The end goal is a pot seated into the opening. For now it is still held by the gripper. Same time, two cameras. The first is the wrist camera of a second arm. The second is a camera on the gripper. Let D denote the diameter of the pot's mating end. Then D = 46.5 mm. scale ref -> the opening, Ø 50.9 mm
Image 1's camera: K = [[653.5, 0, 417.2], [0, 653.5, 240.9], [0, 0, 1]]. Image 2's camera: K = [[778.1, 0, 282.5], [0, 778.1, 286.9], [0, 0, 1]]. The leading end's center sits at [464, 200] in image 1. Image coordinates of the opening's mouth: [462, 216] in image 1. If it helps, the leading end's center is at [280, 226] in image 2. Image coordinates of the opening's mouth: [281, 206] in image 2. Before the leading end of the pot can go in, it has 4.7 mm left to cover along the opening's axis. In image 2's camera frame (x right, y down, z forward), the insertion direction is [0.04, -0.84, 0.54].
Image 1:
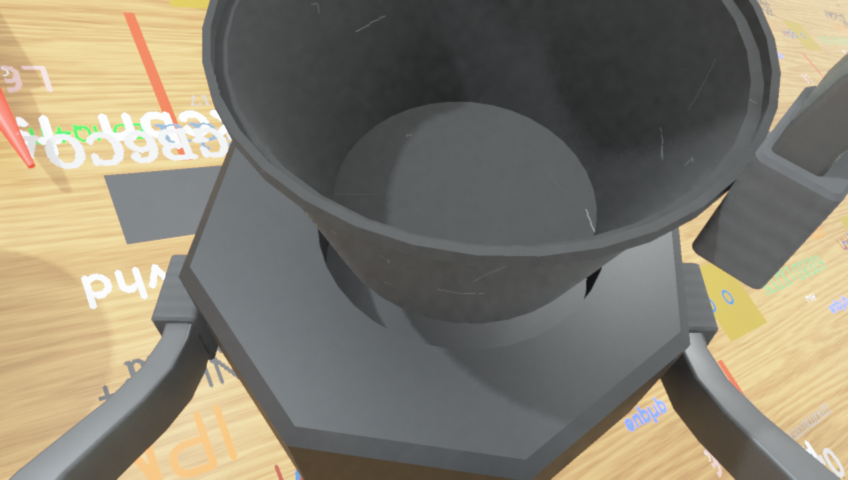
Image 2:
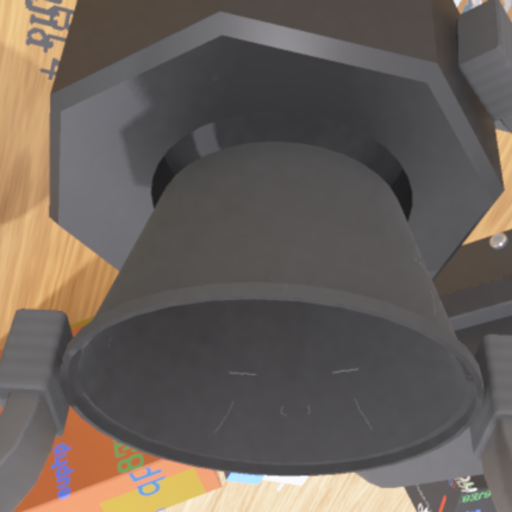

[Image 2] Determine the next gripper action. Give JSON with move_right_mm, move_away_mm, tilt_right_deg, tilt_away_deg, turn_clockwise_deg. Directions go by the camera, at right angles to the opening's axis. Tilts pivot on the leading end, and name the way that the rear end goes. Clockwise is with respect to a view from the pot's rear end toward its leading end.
{"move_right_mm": 0.0, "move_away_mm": 0.0, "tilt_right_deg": 0, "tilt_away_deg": 0, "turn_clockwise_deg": 0}
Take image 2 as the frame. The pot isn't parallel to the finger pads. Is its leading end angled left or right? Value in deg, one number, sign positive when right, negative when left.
0
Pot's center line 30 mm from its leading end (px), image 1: [482, 64]
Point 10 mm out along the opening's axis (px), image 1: [466, 180]
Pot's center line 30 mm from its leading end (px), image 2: [273, 365]
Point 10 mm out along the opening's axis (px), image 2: [279, 248]
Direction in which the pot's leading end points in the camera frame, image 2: [0.04, -0.84, 0.54]
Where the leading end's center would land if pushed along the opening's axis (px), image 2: [281, 206]
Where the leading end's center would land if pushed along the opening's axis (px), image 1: [462, 216]
